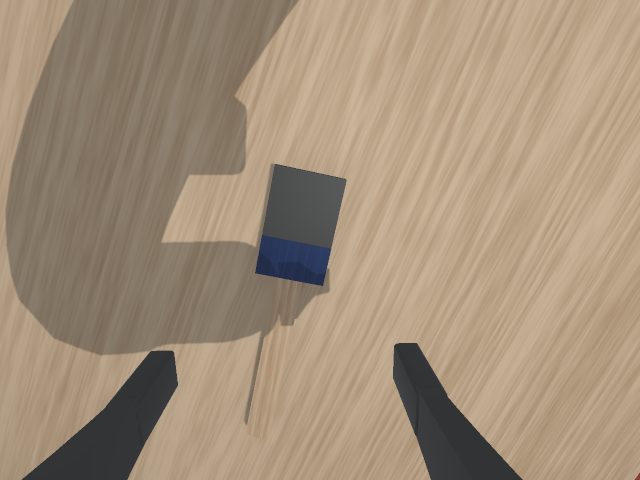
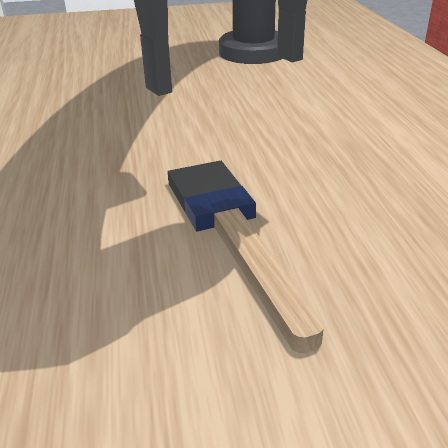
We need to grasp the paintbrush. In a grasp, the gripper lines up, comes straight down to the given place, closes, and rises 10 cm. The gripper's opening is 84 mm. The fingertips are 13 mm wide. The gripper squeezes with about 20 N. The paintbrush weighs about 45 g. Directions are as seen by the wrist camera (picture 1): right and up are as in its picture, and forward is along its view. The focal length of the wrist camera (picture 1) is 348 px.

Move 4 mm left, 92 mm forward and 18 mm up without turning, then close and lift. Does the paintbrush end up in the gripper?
No

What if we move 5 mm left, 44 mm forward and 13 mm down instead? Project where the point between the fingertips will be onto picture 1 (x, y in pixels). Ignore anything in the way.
(285, 358)

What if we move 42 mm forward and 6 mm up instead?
(294, 323)

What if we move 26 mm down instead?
(285, 430)

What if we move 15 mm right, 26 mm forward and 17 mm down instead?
(322, 380)

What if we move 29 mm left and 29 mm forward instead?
(230, 342)

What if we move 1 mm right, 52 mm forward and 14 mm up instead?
(297, 304)
